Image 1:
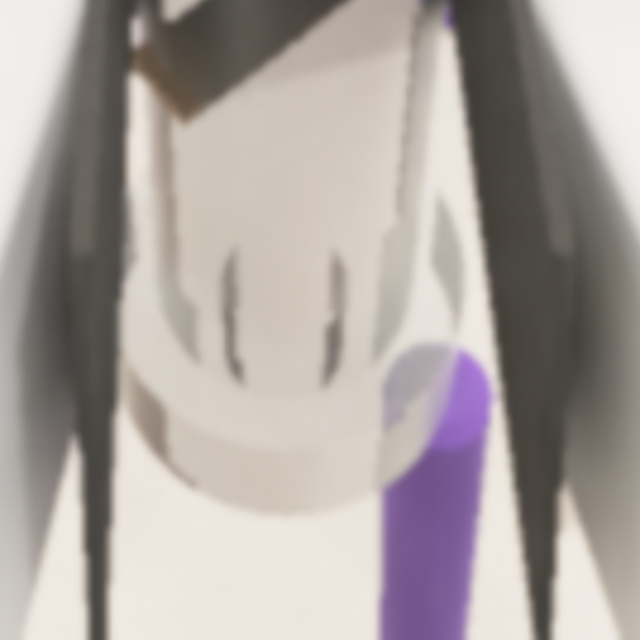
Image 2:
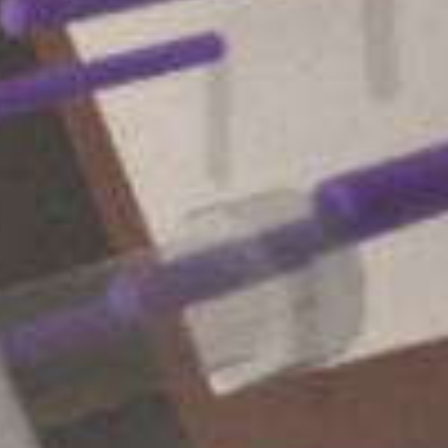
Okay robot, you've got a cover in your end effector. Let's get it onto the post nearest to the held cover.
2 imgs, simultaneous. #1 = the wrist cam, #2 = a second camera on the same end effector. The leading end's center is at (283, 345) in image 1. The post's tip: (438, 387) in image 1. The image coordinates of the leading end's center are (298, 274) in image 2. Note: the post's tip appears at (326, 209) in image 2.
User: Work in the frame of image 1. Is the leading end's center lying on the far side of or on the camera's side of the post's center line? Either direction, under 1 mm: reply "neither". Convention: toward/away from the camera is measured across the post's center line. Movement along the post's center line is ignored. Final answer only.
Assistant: Far side
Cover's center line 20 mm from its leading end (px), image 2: (132, 325)
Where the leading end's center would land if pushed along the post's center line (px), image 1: (283, 348)
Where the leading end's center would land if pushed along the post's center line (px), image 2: (301, 273)
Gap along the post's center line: 0.3 mm
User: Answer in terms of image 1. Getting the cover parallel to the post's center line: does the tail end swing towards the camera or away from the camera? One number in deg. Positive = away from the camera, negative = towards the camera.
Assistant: 0
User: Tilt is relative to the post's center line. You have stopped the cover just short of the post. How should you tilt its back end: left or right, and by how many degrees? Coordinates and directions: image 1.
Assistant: Left, 2°
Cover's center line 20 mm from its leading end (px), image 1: (286, 178)
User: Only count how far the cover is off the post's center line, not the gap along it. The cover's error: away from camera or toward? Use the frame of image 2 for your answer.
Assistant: Away from the camera.
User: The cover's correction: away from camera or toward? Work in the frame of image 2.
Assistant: Toward the camera.
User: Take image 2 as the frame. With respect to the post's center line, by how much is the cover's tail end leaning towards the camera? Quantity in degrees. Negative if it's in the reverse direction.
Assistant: +1
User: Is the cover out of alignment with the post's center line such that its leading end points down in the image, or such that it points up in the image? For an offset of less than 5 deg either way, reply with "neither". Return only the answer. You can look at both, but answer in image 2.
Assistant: neither
